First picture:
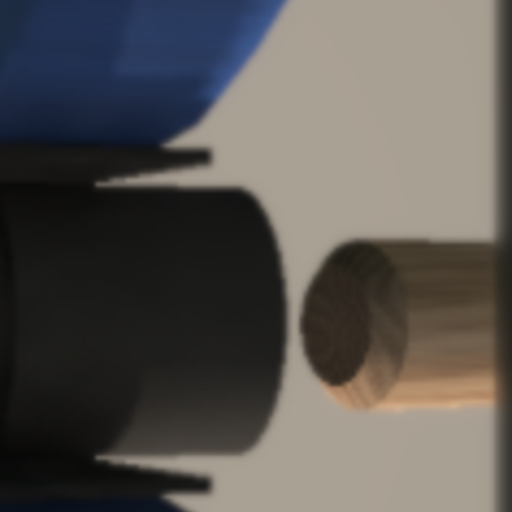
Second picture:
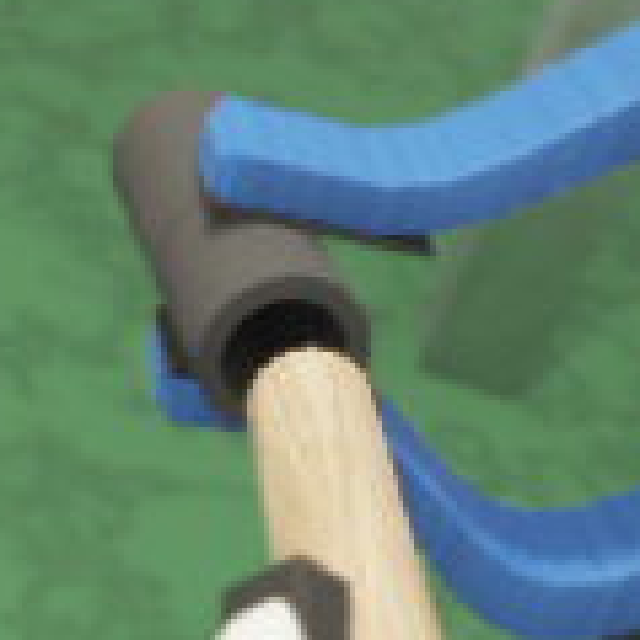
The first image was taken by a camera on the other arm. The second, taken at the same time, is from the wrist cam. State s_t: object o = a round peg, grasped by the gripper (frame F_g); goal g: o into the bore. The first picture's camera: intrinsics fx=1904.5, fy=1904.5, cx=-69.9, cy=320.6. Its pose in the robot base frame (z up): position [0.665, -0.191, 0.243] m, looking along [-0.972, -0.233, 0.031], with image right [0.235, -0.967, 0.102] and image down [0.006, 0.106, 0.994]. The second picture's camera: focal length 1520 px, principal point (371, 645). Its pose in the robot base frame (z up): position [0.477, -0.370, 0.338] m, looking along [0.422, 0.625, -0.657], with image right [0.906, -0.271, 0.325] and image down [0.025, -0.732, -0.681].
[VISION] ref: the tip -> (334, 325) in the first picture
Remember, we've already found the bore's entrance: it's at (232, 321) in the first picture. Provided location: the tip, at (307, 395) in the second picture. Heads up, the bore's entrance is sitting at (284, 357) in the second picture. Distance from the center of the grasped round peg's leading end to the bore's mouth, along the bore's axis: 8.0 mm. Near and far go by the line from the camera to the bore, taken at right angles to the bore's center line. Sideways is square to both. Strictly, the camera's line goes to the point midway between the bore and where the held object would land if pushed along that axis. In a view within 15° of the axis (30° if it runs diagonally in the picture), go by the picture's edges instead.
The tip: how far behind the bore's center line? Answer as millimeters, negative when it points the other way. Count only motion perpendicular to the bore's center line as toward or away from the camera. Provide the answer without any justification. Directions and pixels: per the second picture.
-0.2

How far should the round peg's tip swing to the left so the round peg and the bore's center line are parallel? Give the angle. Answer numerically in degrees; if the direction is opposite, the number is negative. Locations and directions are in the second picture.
+8

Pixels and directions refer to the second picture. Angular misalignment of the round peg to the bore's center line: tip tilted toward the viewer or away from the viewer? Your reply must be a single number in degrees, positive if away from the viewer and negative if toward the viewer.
+5

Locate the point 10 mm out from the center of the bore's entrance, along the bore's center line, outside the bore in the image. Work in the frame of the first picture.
(359, 321)

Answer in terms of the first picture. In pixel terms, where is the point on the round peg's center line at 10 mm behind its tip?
(445, 323)

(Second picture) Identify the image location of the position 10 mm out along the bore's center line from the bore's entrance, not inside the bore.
(310, 408)

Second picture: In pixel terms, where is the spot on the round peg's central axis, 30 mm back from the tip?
(346, 573)

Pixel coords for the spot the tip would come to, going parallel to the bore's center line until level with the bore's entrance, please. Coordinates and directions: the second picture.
(286, 354)

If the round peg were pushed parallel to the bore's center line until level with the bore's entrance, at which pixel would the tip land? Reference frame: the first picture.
(232, 325)
